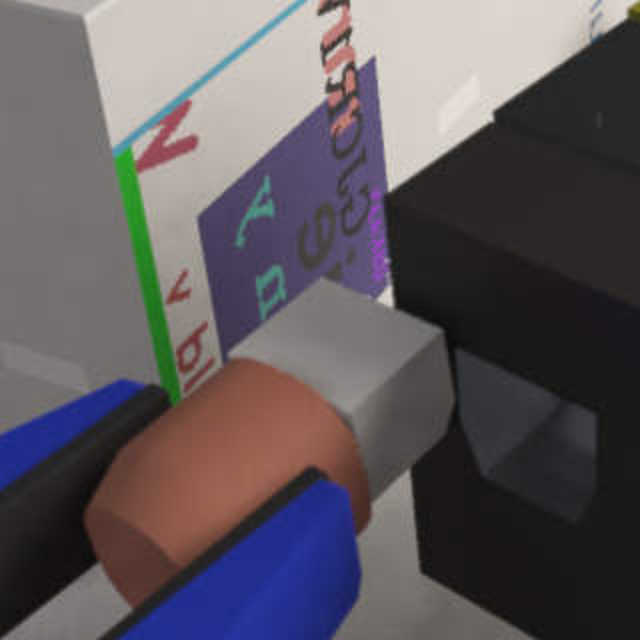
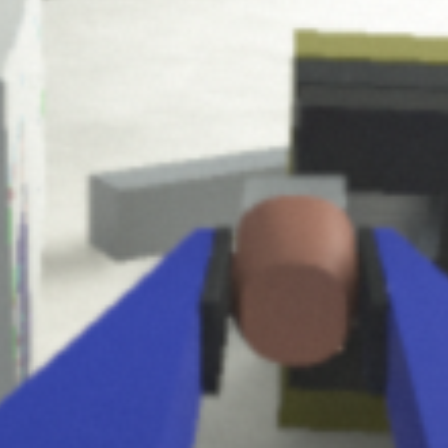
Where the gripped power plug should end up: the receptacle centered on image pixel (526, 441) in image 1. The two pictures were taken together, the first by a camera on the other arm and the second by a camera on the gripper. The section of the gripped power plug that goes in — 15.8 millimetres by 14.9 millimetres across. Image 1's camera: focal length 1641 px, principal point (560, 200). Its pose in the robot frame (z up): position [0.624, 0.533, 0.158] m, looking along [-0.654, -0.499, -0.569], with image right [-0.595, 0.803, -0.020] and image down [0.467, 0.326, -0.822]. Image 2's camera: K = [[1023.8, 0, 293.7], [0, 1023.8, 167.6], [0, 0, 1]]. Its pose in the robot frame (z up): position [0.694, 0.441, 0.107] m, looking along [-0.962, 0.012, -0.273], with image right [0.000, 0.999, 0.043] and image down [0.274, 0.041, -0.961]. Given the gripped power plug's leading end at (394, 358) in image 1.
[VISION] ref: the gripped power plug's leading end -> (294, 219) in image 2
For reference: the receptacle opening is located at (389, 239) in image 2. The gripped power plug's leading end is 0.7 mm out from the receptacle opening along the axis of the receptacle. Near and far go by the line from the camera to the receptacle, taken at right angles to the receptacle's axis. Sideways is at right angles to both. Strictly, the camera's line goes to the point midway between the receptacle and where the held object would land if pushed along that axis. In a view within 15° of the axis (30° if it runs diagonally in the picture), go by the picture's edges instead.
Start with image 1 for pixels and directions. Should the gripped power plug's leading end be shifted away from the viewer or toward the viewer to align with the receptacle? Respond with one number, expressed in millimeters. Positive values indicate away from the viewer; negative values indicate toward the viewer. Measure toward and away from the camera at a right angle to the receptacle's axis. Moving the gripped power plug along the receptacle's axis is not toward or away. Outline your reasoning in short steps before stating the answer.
Image 1: leading end at (394, 358), receptacle at (526, 441)
Image 2: leading end at (294, 219), receptacle at (389, 239)
Let g be the gap along the axis, d the offset away from image 1's camera, and s the offset downward in image 1
s ≈ -14.6 mm
In image 1 it looks 4.2 mm out along the axis: 0.82 g + 0.57 d + 0.03 s = 4.2
In image 2 it looks -14.3 mm across the axis (right is positive): -0.82 d + 0.57 s = -14.3
Solving: g = 0.6 mm, d = 7.3 mm
=> -7.3
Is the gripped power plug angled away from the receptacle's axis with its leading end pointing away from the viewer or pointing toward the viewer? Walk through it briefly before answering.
If it were straight, the gripped power plug would be seen about 57° from end-on
It's seen about 60° from end-on
Its tail end leans 60 - 57 = 3° away from the viewer, so its leading end points toward the viewer
=> Toward
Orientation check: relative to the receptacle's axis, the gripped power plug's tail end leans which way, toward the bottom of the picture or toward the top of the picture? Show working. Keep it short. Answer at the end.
Leading end at (394, 358)
30 mm back along its center line: (171, 556)
If it were straight, that would be at (167, 539)
The difference has a component of 14.8 px toward the bottom of the picture
At about 11.36 px/mm, that's 14.8 / 11.36 = 1.3 mm
Its tail end leans asin(1.3 / 30) = 2° that way, so its leading end points toward the top of the picture
=> Down
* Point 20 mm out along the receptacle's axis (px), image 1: (388, 569)
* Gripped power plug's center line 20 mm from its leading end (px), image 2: (294, 272)
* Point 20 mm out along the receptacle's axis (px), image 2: (401, 285)
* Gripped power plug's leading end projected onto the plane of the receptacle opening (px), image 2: (294, 218)
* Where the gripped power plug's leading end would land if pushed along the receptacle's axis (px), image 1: (398, 354)
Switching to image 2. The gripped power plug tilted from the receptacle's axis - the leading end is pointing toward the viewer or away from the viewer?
Toward
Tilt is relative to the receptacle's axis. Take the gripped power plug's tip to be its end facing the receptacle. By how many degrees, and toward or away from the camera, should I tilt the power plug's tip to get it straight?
4 degrees, away from the camera.
